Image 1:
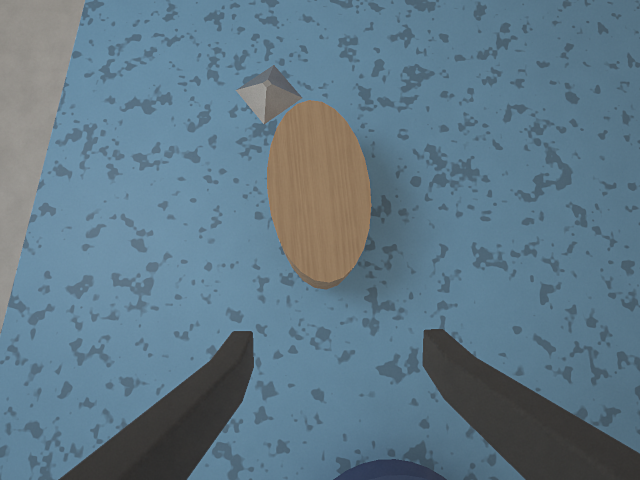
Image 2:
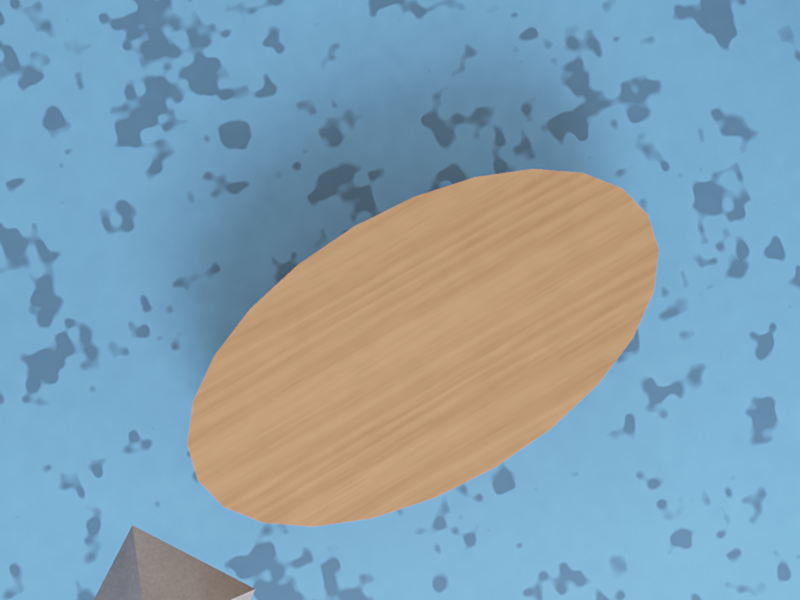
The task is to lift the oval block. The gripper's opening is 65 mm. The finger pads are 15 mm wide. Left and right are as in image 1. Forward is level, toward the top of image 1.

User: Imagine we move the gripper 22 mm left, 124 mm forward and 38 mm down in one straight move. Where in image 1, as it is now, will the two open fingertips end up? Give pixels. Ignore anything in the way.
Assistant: [233, 112] and [350, 112]

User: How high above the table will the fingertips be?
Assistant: 59 mm

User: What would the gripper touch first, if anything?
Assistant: Nothing

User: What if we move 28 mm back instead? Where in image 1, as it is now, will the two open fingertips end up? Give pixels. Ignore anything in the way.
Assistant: [250, 429] and [427, 426]

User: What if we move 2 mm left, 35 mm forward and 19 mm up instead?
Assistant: [244, 251] and [427, 250]

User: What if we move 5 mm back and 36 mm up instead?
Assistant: [233, 377] and [460, 374]

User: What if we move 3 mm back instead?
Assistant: [252, 358] and [422, 356]
